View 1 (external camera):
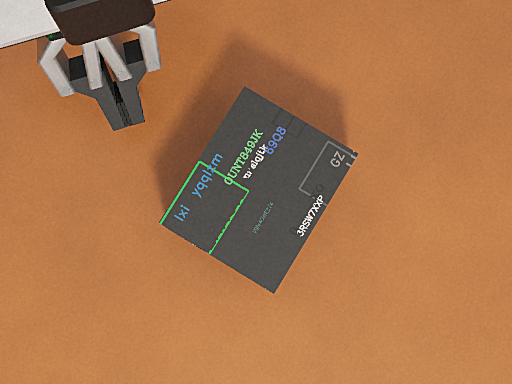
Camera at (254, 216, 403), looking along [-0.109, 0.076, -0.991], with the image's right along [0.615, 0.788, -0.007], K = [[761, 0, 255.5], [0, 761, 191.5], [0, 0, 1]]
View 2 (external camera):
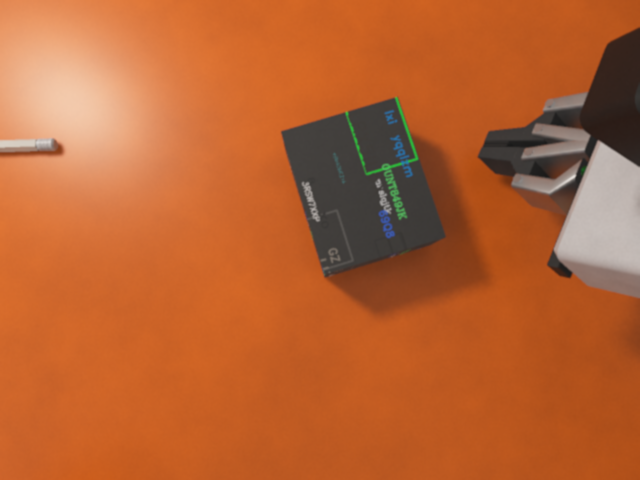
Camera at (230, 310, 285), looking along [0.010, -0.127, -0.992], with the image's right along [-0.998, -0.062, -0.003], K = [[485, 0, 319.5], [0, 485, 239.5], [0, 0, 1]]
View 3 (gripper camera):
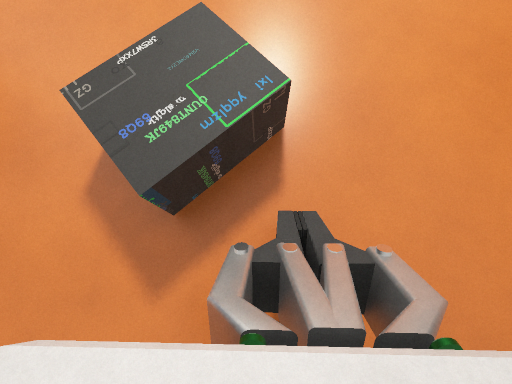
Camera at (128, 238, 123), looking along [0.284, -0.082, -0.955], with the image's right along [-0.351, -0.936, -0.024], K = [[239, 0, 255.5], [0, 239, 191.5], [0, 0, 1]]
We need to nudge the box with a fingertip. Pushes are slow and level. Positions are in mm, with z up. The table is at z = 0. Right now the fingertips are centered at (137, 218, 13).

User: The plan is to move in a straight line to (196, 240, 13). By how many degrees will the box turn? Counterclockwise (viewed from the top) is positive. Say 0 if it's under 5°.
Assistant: 0

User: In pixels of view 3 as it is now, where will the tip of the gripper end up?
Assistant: (211, 138)

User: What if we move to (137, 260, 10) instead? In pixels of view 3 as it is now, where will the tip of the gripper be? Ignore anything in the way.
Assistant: (209, 264)

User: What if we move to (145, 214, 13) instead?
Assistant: (297, 211)

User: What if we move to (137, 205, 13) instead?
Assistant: (321, 221)
